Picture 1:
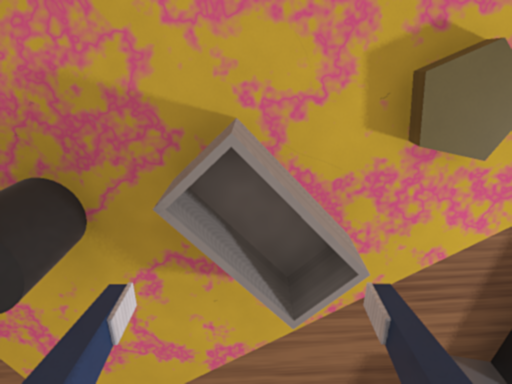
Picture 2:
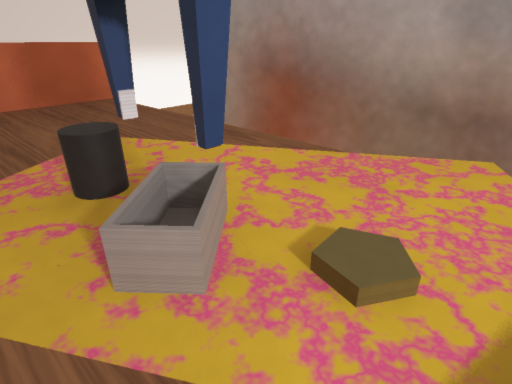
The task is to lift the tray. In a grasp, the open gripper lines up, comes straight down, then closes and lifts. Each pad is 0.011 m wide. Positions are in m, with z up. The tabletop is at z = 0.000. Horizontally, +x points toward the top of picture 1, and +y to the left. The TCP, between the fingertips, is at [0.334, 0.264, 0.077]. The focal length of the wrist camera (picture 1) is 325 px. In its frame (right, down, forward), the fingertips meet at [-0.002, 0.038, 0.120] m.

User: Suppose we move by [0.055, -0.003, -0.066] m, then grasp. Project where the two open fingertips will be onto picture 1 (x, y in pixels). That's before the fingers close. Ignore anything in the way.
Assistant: [172, 116] and [342, 116]

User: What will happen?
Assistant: A finger catches its edge, and pushes it aside.

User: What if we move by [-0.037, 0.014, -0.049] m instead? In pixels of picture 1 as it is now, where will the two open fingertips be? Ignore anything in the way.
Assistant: [150, 290] and [303, 289]

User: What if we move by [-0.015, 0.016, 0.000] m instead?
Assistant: [99, 324] and [319, 324]

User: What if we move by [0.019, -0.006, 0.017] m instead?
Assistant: [125, 278] and [409, 278]

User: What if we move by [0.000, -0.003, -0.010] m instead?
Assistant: [150, 277] and [364, 277]
